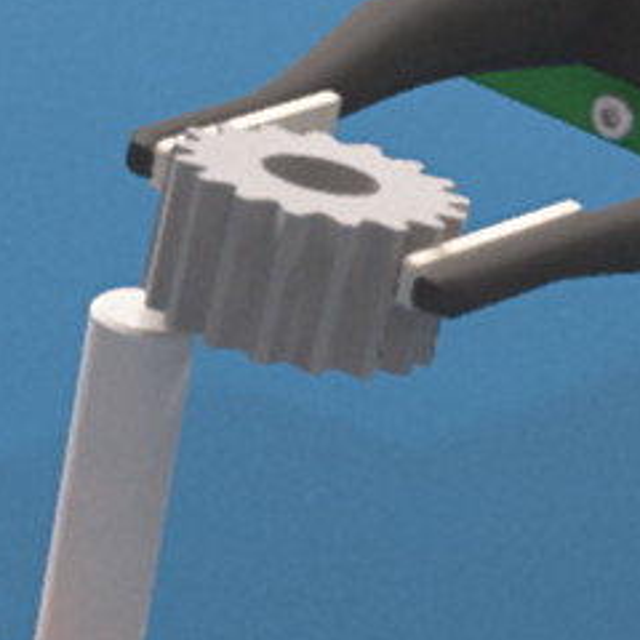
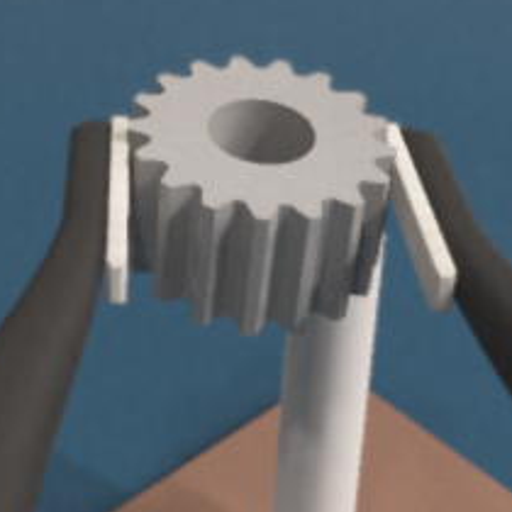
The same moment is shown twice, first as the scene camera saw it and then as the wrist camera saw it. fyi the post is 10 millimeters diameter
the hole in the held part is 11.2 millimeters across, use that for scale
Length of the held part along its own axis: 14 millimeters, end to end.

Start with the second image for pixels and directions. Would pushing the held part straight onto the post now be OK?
No. Tilt the held part's top 2 degrees left and 6 degrees farther from the camera, pivoting on its lower end. Move the held part 9.8 mm right and 8.5 mm farther from the camera. Then push it straight on.
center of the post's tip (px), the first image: [146, 309]
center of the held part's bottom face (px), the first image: [287, 322]
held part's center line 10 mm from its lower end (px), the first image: [310, 220]
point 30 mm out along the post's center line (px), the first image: [198, 5]
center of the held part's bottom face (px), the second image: [248, 240]
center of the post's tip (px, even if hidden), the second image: [340, 219]
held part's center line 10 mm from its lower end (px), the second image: [257, 165]
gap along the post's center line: 1.6 mm
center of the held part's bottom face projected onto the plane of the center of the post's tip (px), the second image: [247, 253]
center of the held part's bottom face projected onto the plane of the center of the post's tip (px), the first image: [284, 338]
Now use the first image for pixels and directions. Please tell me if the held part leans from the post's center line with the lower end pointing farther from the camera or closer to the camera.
closer
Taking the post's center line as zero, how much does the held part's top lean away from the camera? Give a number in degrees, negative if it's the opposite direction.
+6
